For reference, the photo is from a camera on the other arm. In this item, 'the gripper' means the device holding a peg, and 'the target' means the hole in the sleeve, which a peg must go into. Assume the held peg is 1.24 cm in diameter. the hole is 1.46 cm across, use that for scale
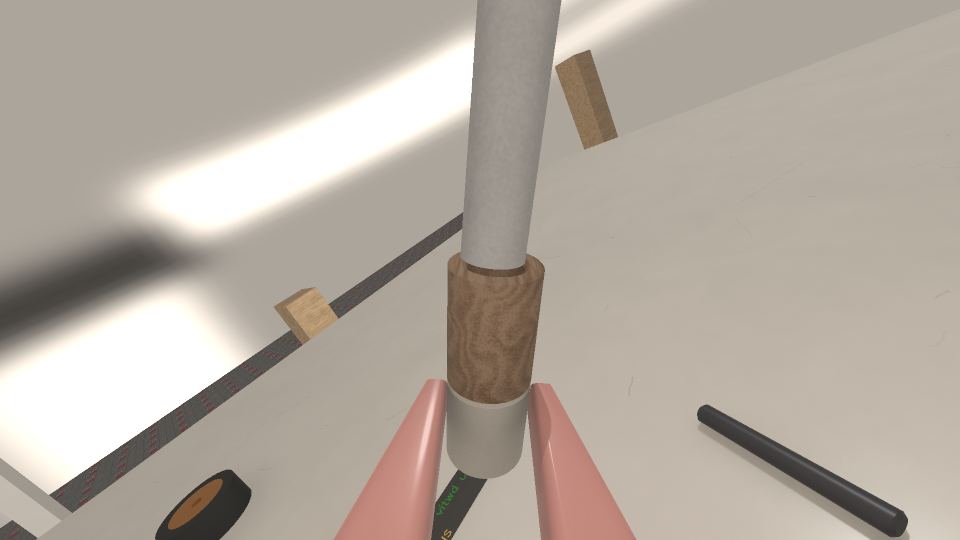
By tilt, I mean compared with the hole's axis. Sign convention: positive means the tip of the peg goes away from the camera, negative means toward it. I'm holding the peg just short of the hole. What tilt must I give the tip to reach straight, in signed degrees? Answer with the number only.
2

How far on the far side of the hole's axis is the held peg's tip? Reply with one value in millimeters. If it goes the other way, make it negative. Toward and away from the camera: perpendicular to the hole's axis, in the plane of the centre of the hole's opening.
-18.6

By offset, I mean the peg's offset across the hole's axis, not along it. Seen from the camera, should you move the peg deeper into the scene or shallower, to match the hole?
Deeper

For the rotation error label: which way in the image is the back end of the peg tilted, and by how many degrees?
Right, 2°

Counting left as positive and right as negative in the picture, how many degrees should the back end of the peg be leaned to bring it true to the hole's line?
2°

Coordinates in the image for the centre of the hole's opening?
(496, 263)

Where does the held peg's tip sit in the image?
(492, 257)

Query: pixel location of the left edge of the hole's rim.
(467, 261)

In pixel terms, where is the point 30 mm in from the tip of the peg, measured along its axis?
(510, 80)

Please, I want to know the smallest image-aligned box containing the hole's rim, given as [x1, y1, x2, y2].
[467, 252, 525, 274]

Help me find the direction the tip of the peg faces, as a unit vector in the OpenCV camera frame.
[-0.09, 0.93, 0.37]

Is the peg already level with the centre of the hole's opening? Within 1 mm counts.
no

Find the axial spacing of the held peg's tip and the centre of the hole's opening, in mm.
8.4 mm

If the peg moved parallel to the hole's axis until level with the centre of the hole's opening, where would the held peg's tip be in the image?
(490, 296)
